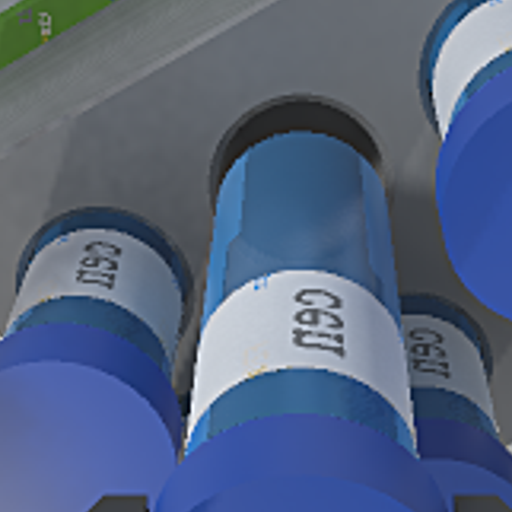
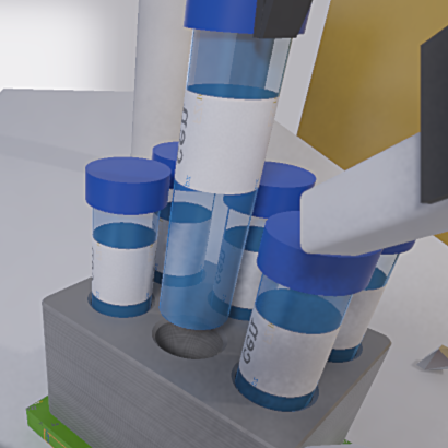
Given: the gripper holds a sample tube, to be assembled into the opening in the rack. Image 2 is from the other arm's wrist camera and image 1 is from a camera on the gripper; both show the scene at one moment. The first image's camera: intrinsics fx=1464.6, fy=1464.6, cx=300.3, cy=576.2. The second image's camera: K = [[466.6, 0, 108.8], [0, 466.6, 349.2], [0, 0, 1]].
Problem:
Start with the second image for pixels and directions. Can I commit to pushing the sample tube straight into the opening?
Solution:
Yes. It's lined up and straight, so guide it straight in.
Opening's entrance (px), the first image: [301, 187]
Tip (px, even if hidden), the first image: [301, 214]
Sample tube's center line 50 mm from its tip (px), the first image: [301, 352]
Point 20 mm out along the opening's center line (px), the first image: [301, 232]
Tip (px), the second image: [193, 312]
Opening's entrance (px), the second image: [189, 335]
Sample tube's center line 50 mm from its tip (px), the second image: [214, 192]
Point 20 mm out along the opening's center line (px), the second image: [195, 295]
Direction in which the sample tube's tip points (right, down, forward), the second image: [-0.04, 0.79, 0.61]
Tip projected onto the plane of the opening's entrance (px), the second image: [189, 335]
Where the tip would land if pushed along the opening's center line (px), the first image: [301, 187]
